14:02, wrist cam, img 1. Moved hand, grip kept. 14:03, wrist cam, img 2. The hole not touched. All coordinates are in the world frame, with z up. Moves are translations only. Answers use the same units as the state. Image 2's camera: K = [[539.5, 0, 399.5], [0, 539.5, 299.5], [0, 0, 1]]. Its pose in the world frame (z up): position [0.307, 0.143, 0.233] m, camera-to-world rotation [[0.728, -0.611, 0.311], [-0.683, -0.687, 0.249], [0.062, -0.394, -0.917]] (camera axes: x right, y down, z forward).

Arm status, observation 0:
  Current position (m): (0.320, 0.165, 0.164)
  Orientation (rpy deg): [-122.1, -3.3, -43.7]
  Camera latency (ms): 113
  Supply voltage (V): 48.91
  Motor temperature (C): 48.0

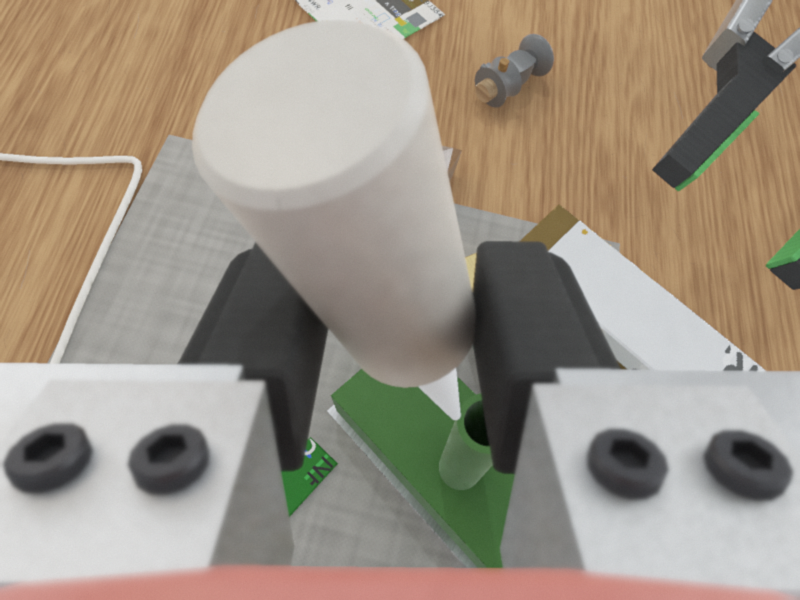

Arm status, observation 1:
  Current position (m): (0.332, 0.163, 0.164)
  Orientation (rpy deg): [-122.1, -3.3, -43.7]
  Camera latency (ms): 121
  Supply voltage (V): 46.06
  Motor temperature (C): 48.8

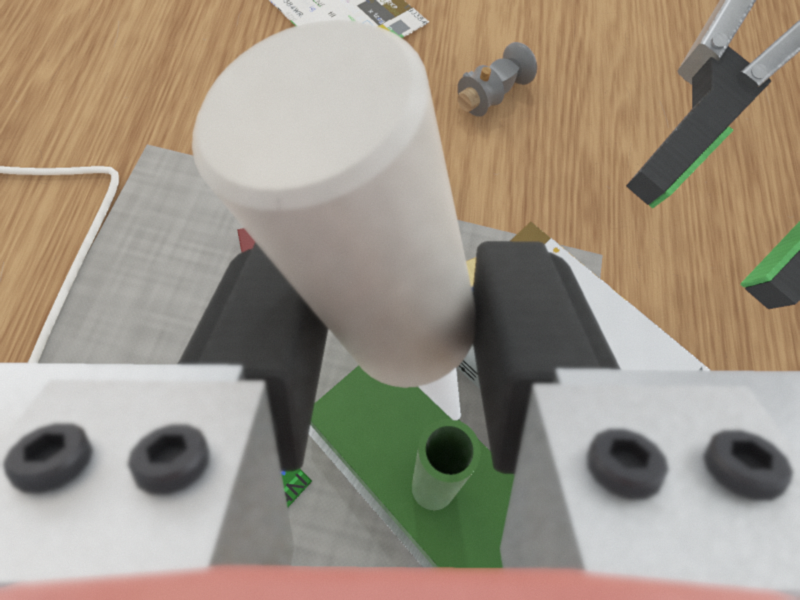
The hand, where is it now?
(0.332, 0.163, 0.164)
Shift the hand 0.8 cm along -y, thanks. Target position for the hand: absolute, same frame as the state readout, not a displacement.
(0.332, 0.155, 0.164)
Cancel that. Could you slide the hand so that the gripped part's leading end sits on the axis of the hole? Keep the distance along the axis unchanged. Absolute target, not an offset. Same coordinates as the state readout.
(0.329, 0.160, 0.164)
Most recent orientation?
[-122.1, -3.3, -43.7]
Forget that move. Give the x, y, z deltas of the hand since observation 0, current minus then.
(0.012, -0.002, 0.000)
